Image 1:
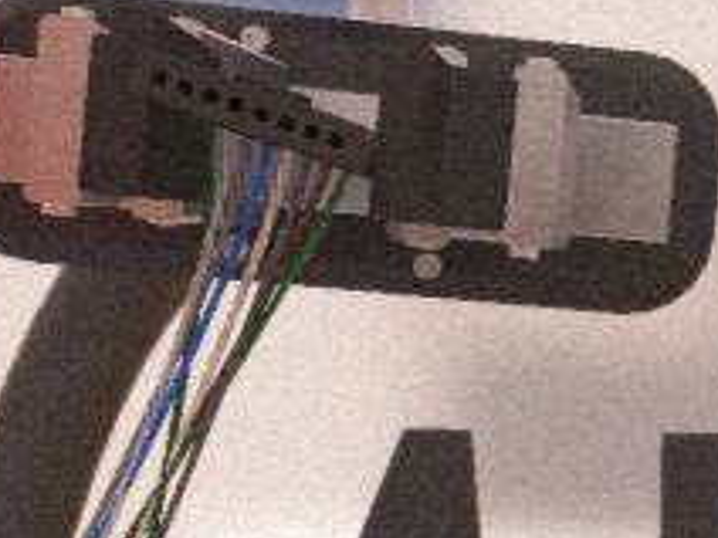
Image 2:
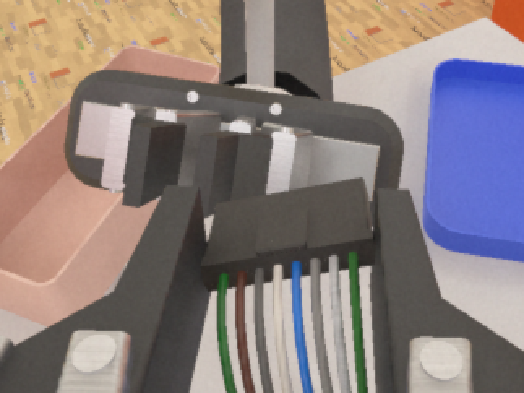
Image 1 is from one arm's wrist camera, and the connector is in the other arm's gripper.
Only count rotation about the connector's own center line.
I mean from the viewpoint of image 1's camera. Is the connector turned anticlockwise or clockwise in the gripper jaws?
Clockwise
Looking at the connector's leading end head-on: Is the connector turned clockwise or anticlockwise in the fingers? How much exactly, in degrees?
Clockwise, 14°
